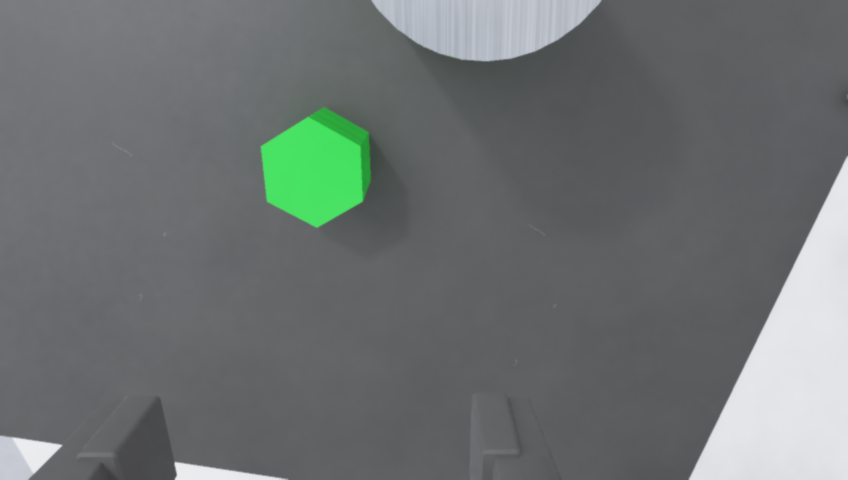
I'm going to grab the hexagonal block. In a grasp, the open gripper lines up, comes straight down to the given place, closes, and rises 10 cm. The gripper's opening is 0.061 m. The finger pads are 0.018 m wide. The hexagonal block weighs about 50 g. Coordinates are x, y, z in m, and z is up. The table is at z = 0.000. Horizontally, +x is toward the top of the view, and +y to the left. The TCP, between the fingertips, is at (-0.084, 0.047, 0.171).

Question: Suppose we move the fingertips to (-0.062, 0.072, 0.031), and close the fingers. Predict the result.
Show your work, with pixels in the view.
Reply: Open fingertips: (248, 173) and (387, 172)
Their height above the table: 0.031 m
Way in: clear.
The fingers overlap it by 0.006 m from their tips.
Width at the pads: 0.041 m
Once gripped, the pads press on it head-on.
Weight: about 50 g
Center of mass: (320, 165), 0.001 m horizontally from the middle of where it's gripped
The pads can hold that.
Answer: It's held firmly, and lifts cleanly.
